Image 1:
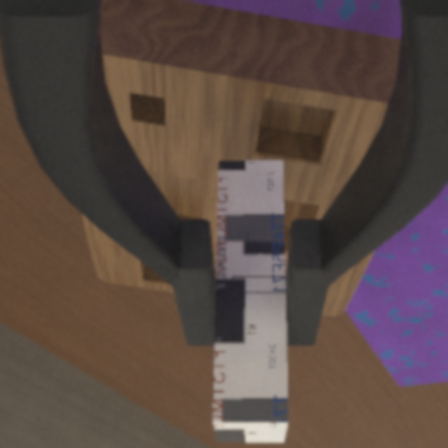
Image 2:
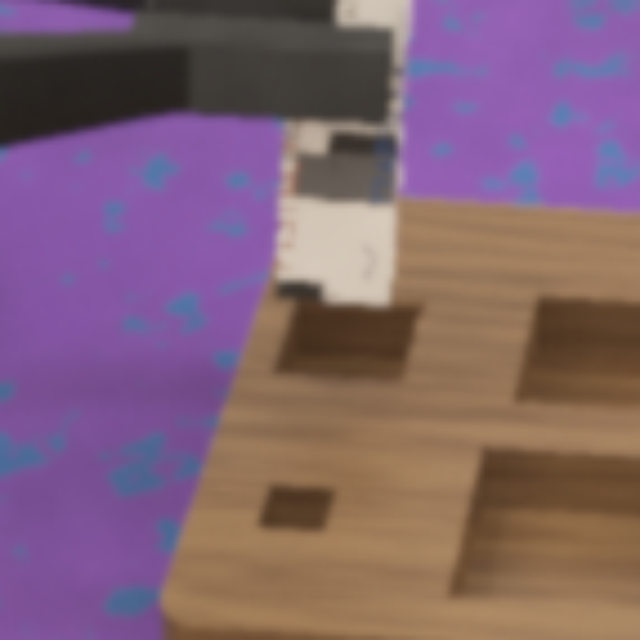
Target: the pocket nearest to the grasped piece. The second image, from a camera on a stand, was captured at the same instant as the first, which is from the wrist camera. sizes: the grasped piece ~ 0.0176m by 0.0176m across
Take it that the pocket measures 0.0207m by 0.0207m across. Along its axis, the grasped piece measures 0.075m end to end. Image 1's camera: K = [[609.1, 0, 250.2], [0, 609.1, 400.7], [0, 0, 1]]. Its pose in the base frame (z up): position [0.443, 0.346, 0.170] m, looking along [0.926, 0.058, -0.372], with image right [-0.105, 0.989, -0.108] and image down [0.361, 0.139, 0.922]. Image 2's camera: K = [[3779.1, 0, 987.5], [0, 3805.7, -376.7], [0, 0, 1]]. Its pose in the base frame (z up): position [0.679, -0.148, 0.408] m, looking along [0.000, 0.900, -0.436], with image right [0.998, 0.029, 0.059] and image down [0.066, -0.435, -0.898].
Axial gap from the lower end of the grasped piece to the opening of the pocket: 20.0 mm
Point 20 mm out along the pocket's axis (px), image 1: (287, 186)
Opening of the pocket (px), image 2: (348, 335)
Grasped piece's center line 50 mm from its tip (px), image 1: (250, 339)
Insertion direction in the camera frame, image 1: [0.11, -0.92, 0.37]
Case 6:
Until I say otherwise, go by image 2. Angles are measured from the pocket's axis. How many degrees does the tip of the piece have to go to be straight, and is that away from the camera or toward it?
6°, away from the camera
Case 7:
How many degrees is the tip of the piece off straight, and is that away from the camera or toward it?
6°, toward the camera
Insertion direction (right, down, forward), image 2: [-0.06, 0.90, 0.44]
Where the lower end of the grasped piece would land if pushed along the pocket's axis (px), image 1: (257, 128)
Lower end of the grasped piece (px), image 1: (250, 181)
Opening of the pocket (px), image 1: (293, 133)
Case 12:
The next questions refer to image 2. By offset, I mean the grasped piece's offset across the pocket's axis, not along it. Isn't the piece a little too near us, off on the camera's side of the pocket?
Yes
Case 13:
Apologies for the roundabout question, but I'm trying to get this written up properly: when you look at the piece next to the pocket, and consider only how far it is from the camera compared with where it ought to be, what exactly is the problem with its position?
It's too close to the camera
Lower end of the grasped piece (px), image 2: (336, 273)
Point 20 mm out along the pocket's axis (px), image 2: (346, 234)
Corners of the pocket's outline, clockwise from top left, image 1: (263, 99), (334, 112), (319, 164), (255, 153)
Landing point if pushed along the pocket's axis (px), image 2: (338, 376)
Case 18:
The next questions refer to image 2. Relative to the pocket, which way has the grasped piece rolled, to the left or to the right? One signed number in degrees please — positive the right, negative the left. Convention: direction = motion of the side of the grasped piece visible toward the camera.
6
